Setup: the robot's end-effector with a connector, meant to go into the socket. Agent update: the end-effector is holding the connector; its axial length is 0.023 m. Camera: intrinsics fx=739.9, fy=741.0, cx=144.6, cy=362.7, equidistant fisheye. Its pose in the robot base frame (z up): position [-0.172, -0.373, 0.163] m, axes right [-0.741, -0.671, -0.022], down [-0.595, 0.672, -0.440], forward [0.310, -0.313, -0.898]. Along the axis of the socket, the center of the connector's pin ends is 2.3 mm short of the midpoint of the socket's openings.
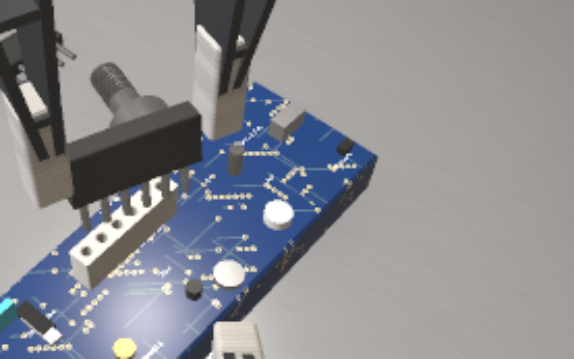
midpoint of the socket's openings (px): (125, 217)
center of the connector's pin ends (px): (137, 208)
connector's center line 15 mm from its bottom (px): (132, 158)
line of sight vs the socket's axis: 37.5°
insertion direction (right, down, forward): [0.02, 0.44, 0.90]
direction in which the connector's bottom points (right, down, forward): [0.07, 0.56, 0.82]
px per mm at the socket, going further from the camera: 3.4
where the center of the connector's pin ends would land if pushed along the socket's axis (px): (137, 214)
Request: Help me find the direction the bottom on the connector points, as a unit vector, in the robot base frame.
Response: [-0.13, 0.07, -0.99]
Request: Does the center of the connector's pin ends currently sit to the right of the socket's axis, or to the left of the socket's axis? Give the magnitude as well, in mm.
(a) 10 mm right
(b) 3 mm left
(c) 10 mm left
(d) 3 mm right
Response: d
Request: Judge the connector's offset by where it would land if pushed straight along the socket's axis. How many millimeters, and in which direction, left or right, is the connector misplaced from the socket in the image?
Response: 3 mm, right
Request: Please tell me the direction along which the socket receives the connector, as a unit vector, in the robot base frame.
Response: [0.00, 0.00, -1.00]
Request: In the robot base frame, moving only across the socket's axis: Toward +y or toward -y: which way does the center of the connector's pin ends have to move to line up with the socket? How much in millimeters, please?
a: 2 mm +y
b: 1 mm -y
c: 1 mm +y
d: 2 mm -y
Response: a
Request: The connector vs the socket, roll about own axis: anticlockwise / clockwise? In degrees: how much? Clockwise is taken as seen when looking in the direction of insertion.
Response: 20.7° clockwise
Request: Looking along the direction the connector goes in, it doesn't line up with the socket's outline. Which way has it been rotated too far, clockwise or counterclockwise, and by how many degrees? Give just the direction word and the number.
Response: clockwise 20.7
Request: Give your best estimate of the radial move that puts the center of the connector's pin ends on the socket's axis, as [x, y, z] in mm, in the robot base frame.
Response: [1.7, 2.5, 0.0]
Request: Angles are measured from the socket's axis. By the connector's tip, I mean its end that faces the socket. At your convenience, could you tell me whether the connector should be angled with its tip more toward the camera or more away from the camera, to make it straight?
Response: Away
